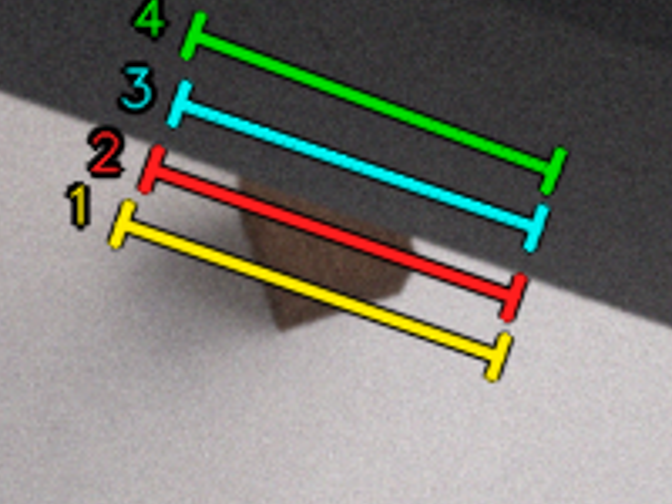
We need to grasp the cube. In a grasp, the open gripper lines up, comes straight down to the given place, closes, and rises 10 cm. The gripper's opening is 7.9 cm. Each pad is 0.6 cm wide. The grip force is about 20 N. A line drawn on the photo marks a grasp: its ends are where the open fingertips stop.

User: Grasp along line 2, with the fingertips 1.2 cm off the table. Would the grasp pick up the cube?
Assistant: Yes
